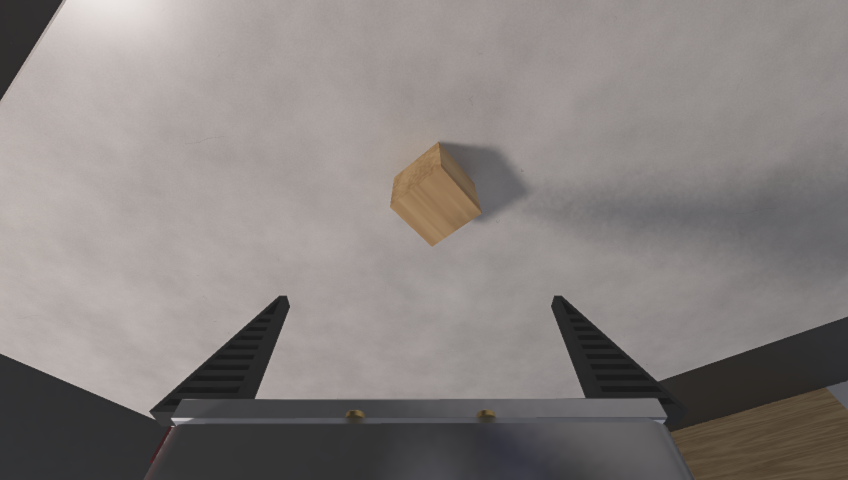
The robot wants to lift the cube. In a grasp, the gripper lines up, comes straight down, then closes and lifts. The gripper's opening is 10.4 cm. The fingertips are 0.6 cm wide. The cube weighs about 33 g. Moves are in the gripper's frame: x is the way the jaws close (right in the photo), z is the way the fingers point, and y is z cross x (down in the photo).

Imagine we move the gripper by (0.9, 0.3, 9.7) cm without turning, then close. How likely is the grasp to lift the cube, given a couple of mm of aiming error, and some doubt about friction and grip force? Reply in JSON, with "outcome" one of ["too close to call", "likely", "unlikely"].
{"outcome": "too close to call"}

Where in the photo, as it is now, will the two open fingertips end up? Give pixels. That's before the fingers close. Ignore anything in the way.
(350, 189) and (519, 189)

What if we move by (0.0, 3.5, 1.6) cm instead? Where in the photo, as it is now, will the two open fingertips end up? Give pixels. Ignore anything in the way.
(313, 328) and (527, 328)

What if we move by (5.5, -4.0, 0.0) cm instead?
(430, 215) and (744, 216)
